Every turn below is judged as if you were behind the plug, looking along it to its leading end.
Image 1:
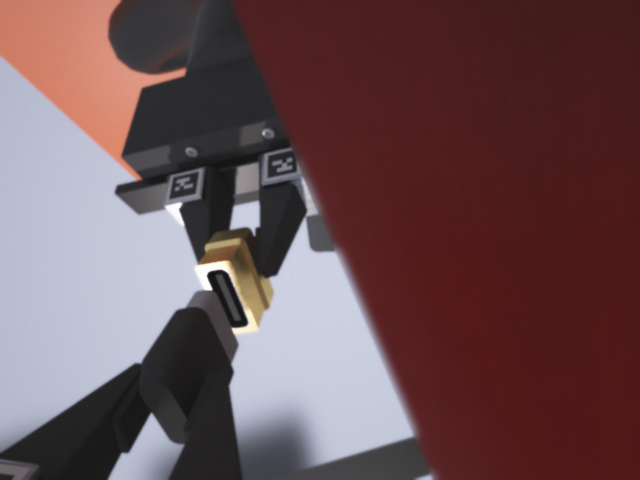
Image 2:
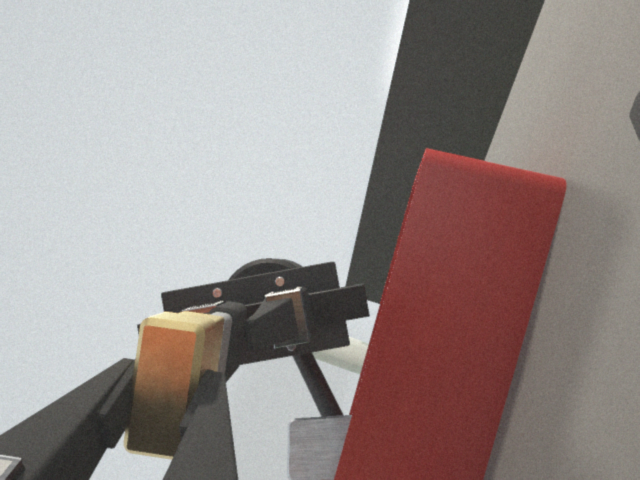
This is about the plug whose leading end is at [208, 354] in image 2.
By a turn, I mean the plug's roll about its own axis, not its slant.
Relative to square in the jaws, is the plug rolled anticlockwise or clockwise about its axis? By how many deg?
anticlockwise, 18 degrees
